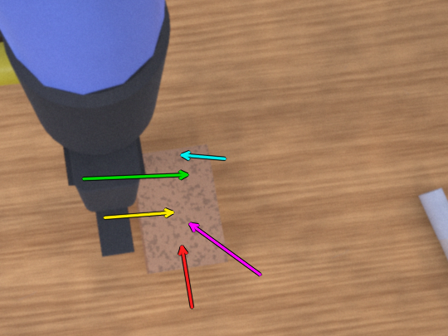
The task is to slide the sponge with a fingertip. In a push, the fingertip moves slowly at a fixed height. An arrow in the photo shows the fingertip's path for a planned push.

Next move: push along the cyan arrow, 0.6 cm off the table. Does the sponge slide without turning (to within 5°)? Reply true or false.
false
